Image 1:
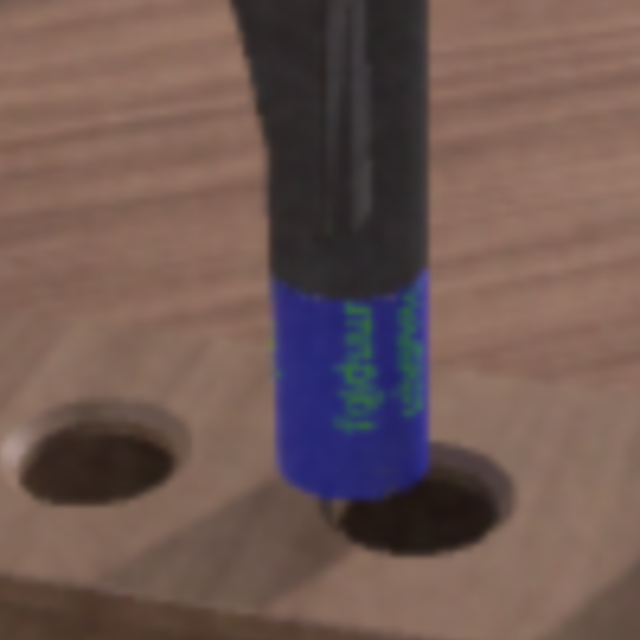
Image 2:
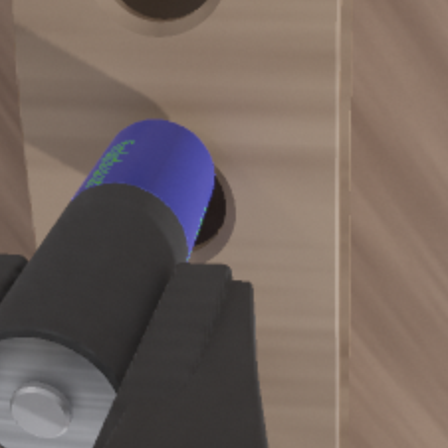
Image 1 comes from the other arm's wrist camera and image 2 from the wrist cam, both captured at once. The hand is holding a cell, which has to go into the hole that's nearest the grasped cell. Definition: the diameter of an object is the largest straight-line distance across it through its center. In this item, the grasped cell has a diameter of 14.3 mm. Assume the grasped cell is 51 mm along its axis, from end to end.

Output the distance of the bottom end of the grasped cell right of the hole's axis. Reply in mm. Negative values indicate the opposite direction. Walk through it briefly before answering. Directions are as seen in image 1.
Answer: Tip at [353, 462], hole at [418, 496]
Gap along the axis ≈ 2.9 mm
Pushed straight in, it lands at [354, 487]
Its miss has a component of 63.5 px left
Scale that way ≈ 10.63 px/mm
Offset = 63.5 / 10.63 = 6.0 mm
Answer: -6.0
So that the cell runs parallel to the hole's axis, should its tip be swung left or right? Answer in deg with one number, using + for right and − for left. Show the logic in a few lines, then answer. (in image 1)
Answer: Tip at [353, 462]
20 mm back along its center line: [349, 273]
If it were straight, that would be at [345, 277]
The difference has a component of 3.7 px right
At about 11.18 px/mm, that's 3.7 / 11.18 = 0.3 mm
Its tail end leans asin(0.3 / 20) = 1° that way, so its tip points left
Answer: 1
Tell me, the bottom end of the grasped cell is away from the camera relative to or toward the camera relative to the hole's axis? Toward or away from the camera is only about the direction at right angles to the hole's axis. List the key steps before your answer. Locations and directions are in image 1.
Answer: Image 1: tip at [353, 462], hole at [418, 496]
Image 2: tip at [159, 171], hole at [167, 207]
Let g be the gap along the axis, d the offset away from image 1's camera, and s the offset to the right in image 1
s ≈ -6.0 mm
In image 1 it looks 3.4 mm out along the axis: 0.81 g + 0.58 d + 0.01 s = 3.4
In image 2 it looks -3.5 mm out along the axis: 0.47 g - 0.66 d + 0.59 s = -3.5
Solving: g = 2.9 mm, d = 2.0 mm
Answer: Away
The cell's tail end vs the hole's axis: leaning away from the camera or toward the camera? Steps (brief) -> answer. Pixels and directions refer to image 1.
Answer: Tip at [353, 462]
20 mm back along its center line: [349, 273]
If it were straight, that would be at [345, 277]
The difference has a component of 4.7 px away from the camera
At about 5.55 px/mm, that's 4.7 / 5.55 = 0.8 mm
Its tail end leans asin(0.8 / 20) = 2° that way, so its tip points toward the camera
Answer: Away
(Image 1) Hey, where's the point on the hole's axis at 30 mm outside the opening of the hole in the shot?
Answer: [411, 216]
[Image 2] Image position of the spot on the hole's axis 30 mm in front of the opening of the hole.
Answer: [102, 323]
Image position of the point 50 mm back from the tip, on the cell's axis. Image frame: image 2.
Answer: [43, 405]
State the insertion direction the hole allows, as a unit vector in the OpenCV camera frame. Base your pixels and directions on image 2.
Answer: [0.00, -0.25, 0.97]
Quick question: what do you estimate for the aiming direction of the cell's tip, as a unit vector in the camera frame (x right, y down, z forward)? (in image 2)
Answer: [-0.05, -0.26, 0.97]
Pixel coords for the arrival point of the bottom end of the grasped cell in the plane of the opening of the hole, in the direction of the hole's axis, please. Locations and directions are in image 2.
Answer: [164, 163]
